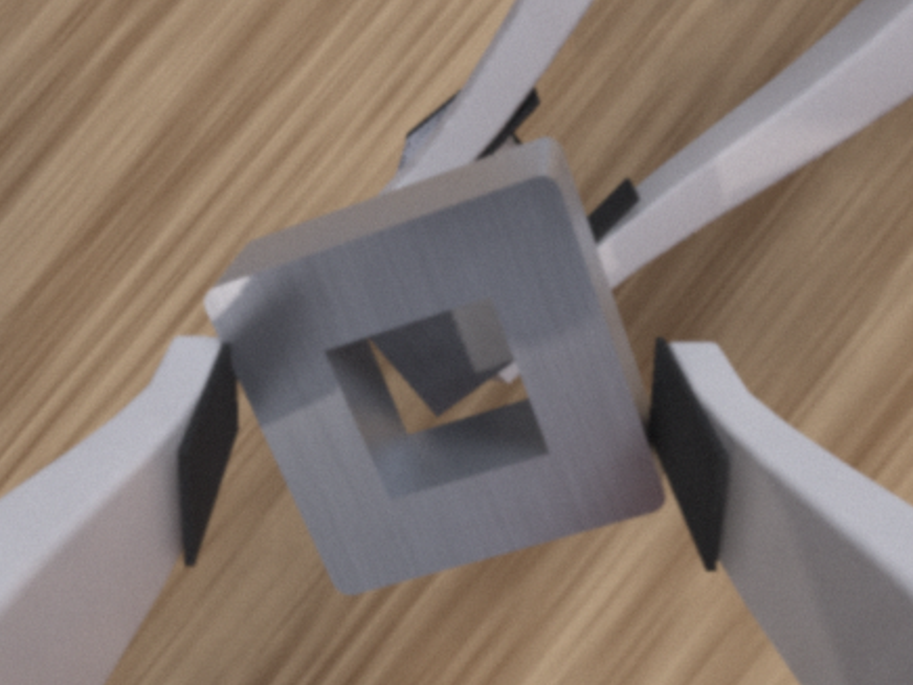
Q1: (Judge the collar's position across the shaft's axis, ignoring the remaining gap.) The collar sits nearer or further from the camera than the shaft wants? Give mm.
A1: Nearer, 3.1 mm.
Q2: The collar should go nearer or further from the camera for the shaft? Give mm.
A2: Further, 3.1 mm.
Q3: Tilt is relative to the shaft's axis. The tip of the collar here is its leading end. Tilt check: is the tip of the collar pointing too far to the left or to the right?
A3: right
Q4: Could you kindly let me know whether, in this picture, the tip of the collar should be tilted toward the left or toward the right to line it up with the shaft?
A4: The tip should be tilted toward the left.
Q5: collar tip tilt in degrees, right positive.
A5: 3
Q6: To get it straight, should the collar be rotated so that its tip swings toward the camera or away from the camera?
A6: Away from the camera
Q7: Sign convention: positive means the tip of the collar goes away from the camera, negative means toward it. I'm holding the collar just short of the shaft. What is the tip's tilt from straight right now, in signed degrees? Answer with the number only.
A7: -2
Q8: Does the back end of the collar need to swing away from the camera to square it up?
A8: No
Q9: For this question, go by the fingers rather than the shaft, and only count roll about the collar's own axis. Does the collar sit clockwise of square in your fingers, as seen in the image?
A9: No
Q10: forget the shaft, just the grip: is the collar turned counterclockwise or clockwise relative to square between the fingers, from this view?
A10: counterclockwise
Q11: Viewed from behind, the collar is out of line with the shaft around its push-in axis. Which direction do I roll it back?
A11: Counterclockwise
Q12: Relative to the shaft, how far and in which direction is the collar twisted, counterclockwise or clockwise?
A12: It's twisted 18° clockwise.
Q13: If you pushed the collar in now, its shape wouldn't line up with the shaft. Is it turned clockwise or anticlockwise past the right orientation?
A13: It's turned clockwise past it.
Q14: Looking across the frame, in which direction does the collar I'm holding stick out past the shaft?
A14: To the right.
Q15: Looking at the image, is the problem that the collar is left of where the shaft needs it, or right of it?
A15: It's right of it.
